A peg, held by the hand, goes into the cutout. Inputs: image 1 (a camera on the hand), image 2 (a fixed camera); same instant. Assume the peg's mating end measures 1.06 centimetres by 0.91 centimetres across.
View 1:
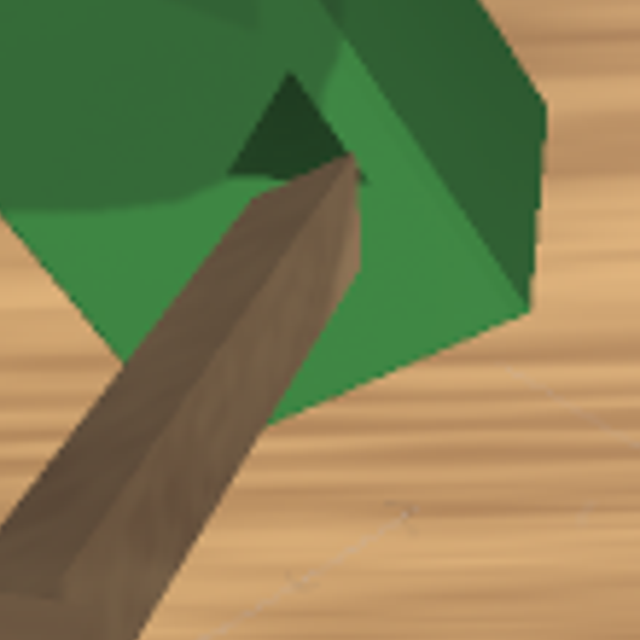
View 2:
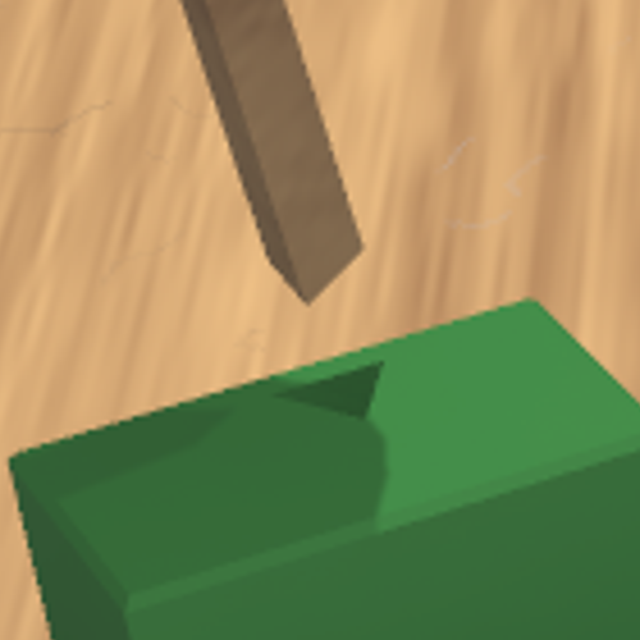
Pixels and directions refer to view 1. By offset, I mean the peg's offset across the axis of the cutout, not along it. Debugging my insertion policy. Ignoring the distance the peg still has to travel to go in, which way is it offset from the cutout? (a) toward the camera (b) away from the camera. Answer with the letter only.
a

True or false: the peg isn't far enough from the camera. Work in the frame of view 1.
True

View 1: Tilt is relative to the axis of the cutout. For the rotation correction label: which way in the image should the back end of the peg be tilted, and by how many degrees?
Right, 10°

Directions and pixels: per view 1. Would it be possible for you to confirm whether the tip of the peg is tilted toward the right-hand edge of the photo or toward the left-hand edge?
It is tilted toward the right-hand edge.

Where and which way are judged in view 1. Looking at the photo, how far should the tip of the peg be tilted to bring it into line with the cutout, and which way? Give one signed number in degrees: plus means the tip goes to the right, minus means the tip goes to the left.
-10°

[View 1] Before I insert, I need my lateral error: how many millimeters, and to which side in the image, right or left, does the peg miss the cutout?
4 mm, right

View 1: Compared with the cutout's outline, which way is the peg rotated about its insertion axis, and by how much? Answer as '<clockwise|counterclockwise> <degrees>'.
clockwise 29

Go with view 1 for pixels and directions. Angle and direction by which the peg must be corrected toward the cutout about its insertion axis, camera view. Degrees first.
29° counterclockwise
